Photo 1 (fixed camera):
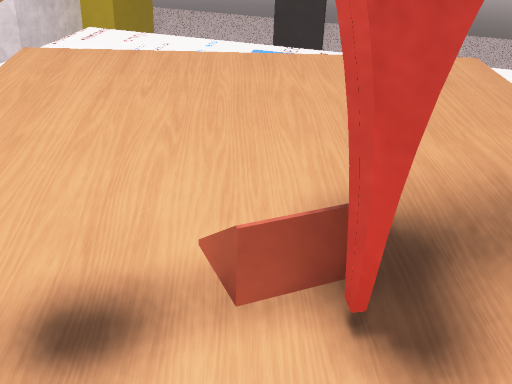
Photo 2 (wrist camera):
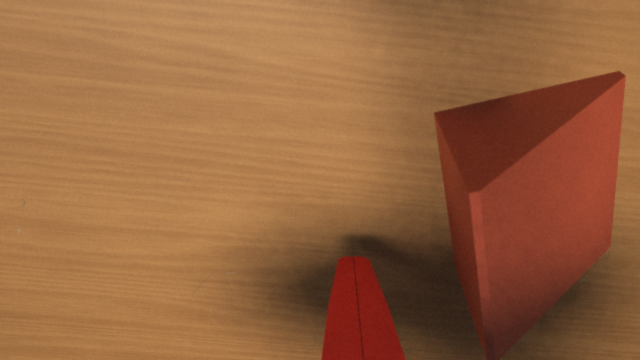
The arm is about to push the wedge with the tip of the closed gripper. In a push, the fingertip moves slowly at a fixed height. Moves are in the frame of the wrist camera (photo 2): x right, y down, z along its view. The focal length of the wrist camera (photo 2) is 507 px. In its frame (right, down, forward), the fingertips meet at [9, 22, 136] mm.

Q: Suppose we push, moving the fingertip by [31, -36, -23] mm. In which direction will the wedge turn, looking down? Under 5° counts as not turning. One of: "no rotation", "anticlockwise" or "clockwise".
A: clockwise
